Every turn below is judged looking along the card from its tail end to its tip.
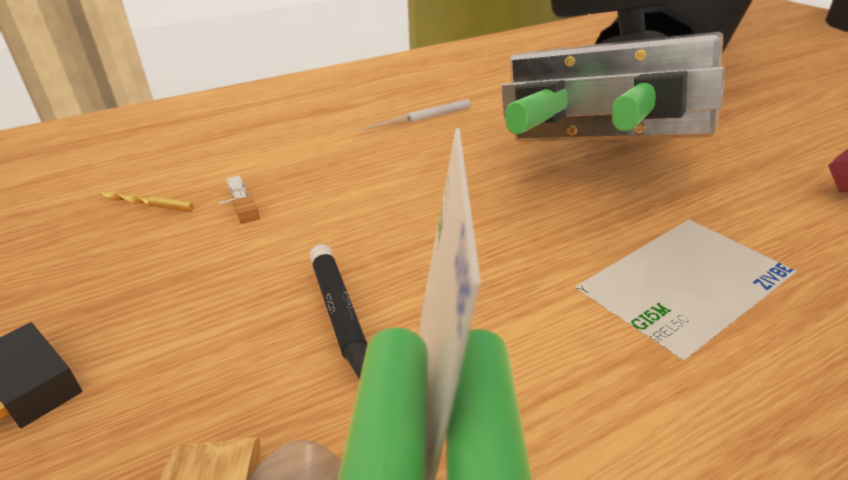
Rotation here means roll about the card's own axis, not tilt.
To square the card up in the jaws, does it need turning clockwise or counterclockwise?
Counterclockwise
